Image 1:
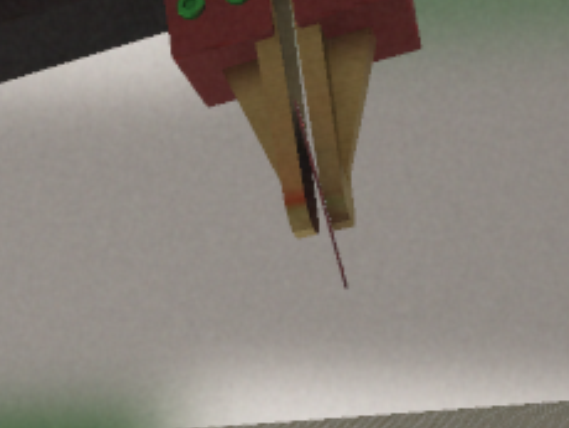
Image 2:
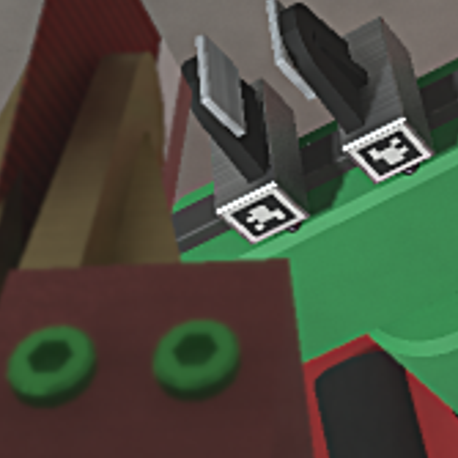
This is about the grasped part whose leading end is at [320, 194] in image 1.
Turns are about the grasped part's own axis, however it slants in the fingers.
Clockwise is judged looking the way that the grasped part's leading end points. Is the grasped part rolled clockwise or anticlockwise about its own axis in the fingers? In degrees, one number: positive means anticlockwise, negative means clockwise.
-4.1

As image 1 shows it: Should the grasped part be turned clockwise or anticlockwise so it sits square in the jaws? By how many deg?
4.1° clockwise

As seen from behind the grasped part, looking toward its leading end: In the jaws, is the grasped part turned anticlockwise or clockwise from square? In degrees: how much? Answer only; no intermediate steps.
4.1° clockwise
